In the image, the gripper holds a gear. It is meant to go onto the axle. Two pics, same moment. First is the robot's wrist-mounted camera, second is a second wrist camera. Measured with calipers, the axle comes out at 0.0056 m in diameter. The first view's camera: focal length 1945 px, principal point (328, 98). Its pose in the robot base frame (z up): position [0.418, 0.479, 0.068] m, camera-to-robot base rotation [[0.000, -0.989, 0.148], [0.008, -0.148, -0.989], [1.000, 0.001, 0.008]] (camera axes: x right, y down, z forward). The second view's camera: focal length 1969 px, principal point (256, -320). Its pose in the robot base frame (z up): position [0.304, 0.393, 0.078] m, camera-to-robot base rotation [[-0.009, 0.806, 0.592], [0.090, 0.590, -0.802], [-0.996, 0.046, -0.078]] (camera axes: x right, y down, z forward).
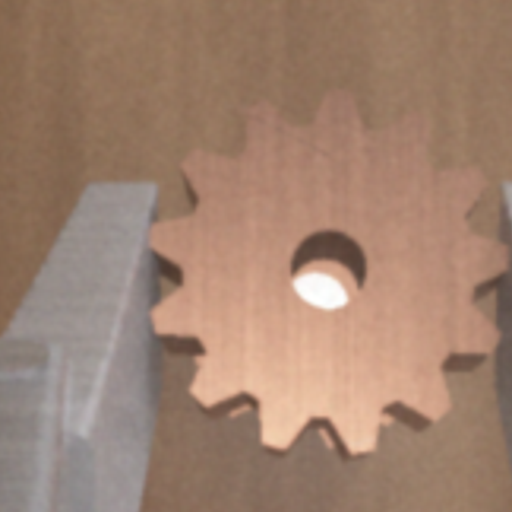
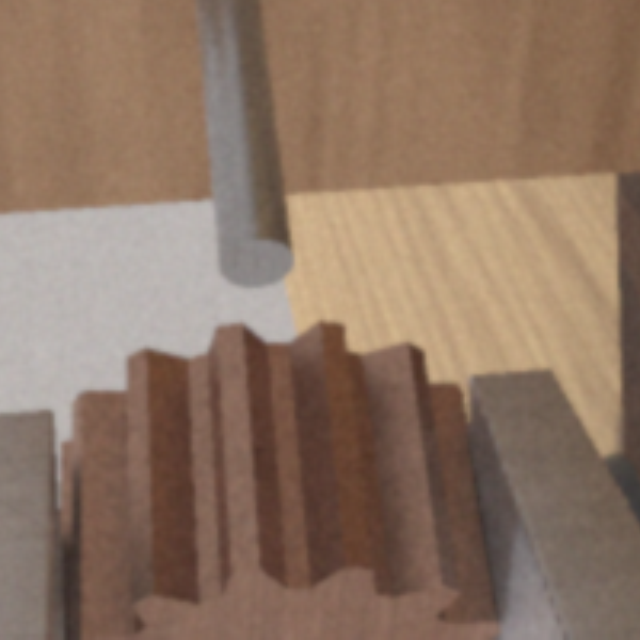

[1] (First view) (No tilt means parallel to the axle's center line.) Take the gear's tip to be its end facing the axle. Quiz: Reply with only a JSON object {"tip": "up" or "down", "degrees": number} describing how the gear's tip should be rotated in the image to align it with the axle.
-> {"tip": "up", "degrees": 4}

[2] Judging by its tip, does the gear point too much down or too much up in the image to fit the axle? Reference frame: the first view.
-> down

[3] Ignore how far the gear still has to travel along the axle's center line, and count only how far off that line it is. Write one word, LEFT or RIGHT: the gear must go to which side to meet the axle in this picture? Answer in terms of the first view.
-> LEFT

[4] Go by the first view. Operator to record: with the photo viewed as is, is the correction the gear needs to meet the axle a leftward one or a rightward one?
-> Leftward

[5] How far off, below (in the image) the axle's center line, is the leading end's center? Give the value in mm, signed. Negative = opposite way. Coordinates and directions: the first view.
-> -0.3
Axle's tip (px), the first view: (315, 305)
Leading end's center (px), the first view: (323, 294)
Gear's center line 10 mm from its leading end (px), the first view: (326, 278)
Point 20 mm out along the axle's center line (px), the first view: (315, 294)
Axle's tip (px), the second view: (256, 264)
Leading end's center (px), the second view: (264, 430)
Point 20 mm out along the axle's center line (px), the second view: (284, 514)
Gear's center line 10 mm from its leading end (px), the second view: (275, 575)
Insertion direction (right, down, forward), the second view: [-0.09, -0.59, 0.80]
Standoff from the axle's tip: 13.5 mm
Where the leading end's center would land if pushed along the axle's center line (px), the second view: (247, 267)
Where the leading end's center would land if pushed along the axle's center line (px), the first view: (322, 301)
